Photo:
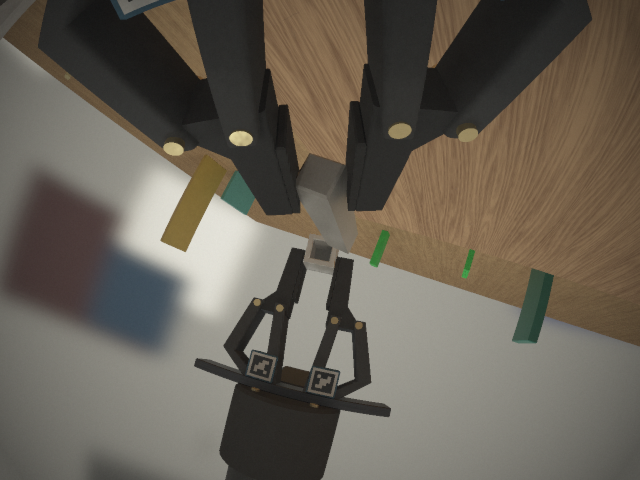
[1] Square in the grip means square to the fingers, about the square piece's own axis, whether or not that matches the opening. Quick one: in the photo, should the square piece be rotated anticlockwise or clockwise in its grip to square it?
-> It should be rotated anticlockwise in its grip.
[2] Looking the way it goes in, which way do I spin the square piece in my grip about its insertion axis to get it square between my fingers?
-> Counterclockwise
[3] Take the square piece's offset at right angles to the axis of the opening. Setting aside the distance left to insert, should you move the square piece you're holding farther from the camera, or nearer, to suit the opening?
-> Farther
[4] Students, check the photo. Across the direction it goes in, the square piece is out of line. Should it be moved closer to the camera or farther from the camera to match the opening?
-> Farther
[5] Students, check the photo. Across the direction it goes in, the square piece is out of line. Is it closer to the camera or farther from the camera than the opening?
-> Closer
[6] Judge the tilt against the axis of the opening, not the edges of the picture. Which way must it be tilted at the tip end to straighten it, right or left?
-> left
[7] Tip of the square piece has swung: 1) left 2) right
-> 2
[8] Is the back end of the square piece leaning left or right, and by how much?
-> Left, 7°
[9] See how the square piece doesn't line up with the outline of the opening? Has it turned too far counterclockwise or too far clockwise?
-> clockwise
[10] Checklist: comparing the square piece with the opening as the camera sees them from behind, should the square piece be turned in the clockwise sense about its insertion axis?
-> No
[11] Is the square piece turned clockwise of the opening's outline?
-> Yes.
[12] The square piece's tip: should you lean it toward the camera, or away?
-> toward
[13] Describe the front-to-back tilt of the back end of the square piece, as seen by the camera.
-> Leaning toward the camera
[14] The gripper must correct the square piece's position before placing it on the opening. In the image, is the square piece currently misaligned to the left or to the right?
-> To the right
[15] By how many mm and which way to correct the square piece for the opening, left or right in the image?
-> 13 mm left
